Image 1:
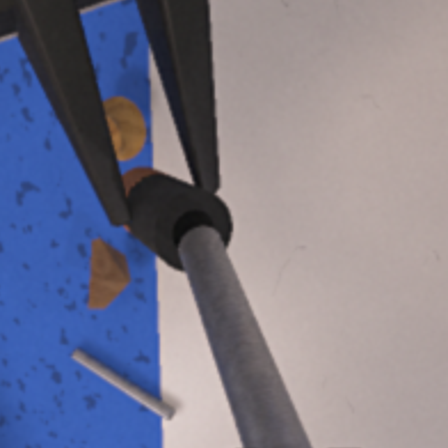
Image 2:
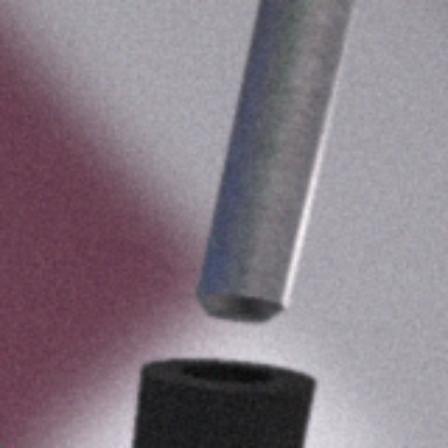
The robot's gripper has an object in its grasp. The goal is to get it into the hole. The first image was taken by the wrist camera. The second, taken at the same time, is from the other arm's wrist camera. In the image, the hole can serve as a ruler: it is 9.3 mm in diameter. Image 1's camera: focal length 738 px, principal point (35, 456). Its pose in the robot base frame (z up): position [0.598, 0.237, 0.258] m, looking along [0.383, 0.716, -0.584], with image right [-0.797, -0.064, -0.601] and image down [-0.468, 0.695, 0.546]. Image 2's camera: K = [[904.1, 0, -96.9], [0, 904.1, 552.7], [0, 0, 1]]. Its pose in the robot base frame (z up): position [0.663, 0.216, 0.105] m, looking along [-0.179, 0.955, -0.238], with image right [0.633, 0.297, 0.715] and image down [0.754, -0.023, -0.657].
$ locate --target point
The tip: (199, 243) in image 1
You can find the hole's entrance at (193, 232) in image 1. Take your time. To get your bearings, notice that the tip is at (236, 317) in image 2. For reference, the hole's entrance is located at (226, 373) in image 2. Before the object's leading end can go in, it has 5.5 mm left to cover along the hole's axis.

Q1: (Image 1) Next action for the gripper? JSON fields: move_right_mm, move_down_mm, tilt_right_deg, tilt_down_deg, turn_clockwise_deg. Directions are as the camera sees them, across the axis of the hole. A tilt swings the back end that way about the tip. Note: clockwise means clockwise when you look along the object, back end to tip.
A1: {"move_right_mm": 0.2, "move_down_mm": -1.4, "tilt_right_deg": 5, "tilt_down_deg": -15, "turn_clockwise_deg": 0}
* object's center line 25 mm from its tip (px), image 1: (222, 304)
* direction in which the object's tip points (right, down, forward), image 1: [0.00, -0.66, 0.75]
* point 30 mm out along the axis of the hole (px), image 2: (278, 41)
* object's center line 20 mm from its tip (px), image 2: (282, 111)
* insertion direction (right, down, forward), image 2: [-0.02, 0.92, 0.38]
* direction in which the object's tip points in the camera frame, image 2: [-0.17, 0.97, 0.16]
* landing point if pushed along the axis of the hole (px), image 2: (228, 371)
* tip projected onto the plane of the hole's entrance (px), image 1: (191, 239)
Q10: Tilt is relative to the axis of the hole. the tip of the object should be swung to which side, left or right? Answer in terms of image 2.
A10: right
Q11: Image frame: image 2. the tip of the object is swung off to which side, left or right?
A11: left
